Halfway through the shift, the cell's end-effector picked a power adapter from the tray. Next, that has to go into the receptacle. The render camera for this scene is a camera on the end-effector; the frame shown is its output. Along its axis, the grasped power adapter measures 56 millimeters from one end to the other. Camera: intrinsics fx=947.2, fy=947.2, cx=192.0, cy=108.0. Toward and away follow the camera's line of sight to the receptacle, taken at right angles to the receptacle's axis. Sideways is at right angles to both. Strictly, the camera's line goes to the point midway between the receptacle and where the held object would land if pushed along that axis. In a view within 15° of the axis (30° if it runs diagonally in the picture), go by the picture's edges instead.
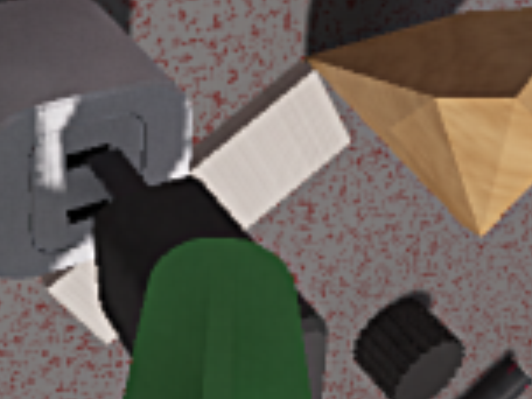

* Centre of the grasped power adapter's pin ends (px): (104, 182)
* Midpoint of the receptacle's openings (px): (88, 184)
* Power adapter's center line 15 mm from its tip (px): (140, 231)
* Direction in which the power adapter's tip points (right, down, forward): [-0.47, -0.49, 0.73]
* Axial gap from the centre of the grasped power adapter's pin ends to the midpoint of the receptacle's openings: 1.2 mm
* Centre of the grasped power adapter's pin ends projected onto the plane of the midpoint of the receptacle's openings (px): (101, 178)
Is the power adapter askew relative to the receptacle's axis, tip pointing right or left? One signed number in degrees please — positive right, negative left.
+1
